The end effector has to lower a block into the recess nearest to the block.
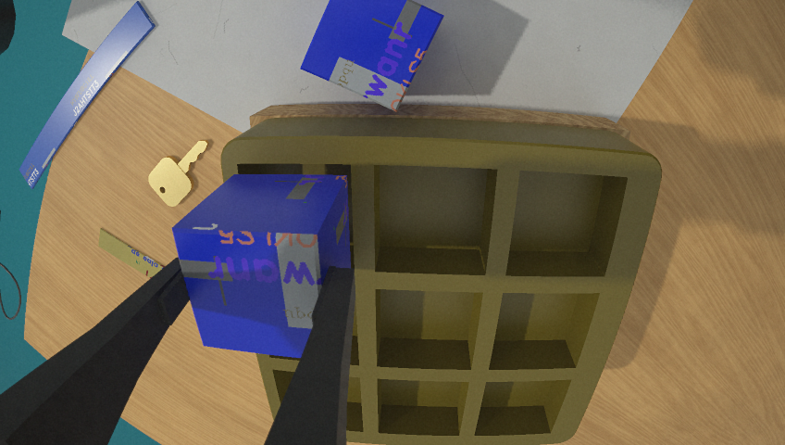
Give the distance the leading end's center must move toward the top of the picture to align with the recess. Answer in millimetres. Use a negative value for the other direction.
0.2
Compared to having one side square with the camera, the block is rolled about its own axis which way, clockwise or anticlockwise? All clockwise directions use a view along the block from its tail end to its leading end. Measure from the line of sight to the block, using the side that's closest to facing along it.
anticlockwise
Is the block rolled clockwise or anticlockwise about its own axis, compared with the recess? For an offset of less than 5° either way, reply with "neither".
neither
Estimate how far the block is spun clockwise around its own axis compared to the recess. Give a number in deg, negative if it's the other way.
0
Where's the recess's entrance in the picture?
x=296, y=218
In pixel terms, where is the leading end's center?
x=294, y=227
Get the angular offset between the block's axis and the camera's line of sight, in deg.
31
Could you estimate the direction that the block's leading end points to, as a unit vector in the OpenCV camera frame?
[0.07, -0.42, 0.90]
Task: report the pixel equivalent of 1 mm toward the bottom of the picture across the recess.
2.5
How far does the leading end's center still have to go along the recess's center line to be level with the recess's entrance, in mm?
6.7 mm
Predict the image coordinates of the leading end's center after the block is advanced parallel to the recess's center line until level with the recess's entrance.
x=299, y=219
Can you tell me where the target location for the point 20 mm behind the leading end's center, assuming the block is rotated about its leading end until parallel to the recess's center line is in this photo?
x=277, y=255
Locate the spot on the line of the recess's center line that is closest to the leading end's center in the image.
x=291, y=226
